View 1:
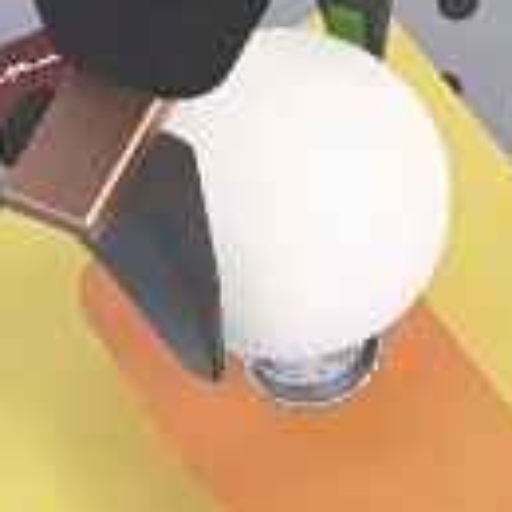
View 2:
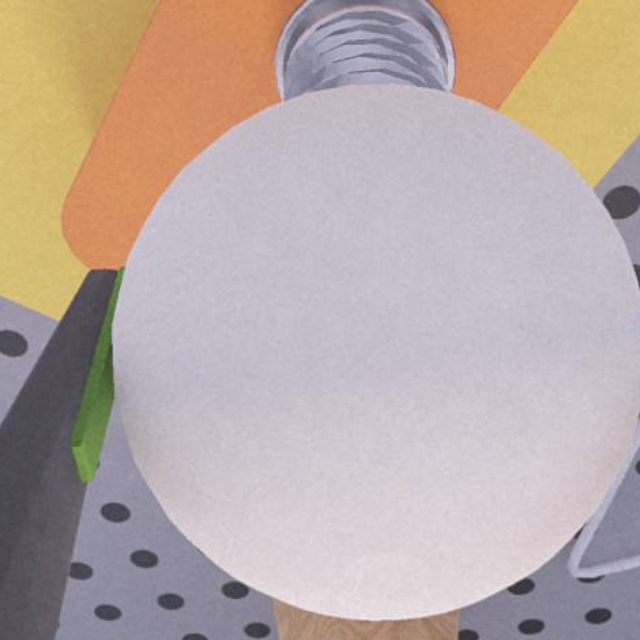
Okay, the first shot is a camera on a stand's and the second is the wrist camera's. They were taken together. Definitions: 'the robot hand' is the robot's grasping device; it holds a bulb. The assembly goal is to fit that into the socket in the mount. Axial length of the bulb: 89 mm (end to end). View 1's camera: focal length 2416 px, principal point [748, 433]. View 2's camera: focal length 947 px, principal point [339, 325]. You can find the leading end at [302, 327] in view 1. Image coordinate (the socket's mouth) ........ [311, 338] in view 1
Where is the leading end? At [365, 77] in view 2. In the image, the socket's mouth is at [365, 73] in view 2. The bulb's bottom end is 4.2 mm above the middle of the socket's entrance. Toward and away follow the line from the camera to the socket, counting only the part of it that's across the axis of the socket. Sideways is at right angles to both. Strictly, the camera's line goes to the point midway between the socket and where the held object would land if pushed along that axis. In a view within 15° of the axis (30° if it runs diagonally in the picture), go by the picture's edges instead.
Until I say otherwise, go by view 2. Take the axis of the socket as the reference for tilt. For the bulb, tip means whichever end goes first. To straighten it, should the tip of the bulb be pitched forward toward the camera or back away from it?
The tip should be pitched back away from the camera.
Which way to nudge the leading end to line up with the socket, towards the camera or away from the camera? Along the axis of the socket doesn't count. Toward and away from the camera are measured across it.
Away
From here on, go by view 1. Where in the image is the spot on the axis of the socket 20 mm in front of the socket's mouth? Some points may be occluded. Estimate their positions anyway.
[294, 294]
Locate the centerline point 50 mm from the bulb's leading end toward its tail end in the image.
[287, 219]
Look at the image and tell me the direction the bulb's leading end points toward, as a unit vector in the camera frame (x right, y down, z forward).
[-0.12, 0.35, 0.93]
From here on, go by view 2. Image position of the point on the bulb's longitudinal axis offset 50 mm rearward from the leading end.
[374, 291]
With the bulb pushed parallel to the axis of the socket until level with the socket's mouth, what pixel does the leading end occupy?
[365, 67]
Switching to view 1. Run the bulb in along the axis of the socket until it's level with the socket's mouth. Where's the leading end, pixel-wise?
[306, 336]
